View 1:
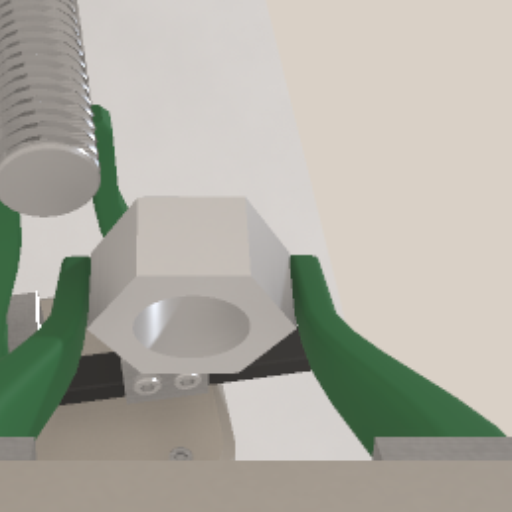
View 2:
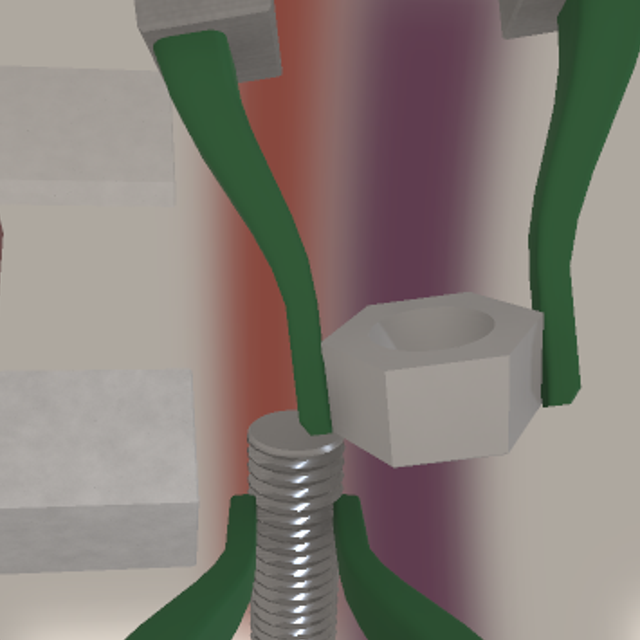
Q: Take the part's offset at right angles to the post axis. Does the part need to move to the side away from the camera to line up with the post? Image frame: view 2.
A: Yes
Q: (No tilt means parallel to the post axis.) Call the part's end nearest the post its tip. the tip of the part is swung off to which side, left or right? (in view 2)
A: right
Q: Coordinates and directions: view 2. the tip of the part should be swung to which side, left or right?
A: left
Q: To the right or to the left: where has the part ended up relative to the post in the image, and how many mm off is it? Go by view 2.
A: To the right, 20.6 mm
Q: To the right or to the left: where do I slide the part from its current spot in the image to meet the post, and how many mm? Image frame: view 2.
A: To the left, 20.6 mm
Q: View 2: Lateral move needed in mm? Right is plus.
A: -20.6 mm
